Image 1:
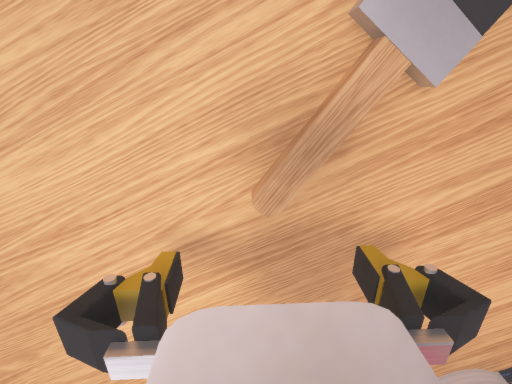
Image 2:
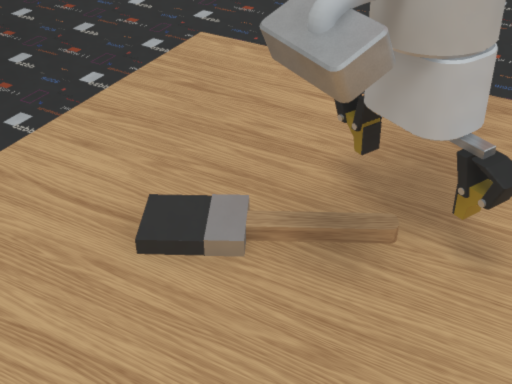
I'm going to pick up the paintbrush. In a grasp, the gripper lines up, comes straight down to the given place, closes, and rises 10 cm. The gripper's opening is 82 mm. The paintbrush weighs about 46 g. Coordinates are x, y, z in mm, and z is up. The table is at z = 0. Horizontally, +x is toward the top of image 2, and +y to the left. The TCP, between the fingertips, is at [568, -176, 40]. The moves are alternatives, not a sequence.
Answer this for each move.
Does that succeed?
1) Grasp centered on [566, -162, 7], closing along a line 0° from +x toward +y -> Yes
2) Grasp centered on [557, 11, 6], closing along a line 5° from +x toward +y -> No
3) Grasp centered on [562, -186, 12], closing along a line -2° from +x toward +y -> No
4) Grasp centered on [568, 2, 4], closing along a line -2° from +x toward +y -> Yes
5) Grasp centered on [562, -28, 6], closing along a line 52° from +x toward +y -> No
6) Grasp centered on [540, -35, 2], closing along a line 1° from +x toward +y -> No
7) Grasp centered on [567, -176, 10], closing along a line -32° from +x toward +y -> No
